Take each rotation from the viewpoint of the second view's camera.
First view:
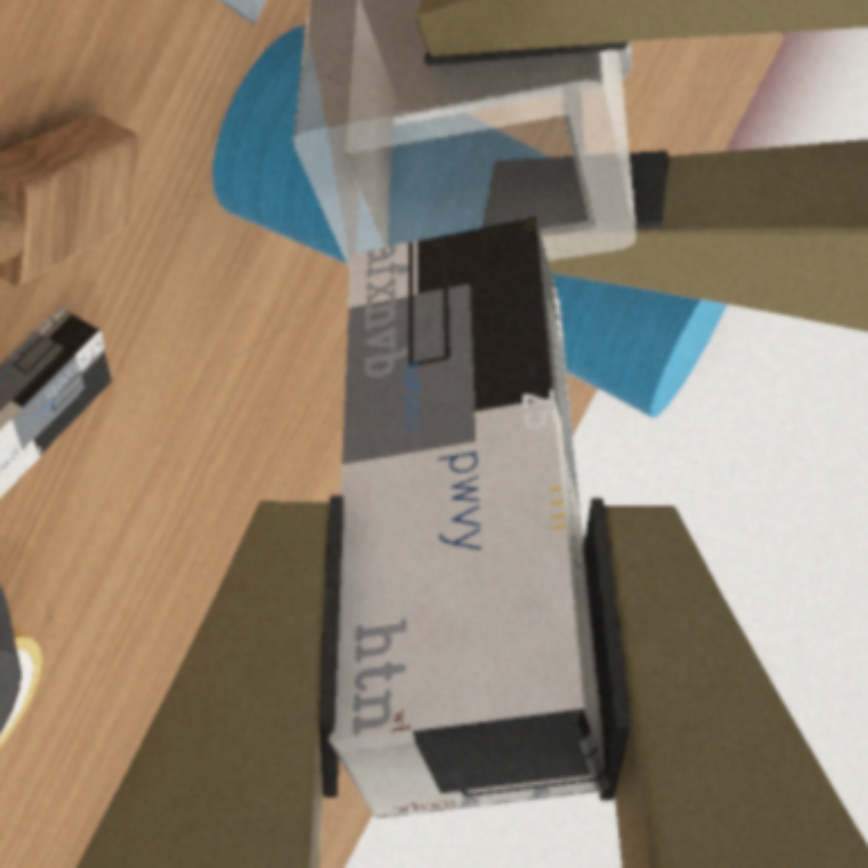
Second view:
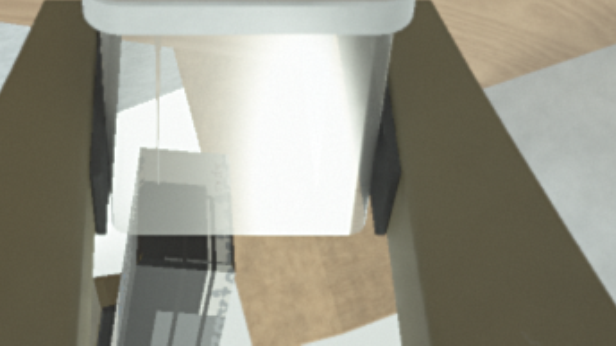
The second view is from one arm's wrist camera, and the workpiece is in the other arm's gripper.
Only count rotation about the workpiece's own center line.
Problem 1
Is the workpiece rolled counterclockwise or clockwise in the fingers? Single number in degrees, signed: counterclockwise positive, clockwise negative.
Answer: -15.5
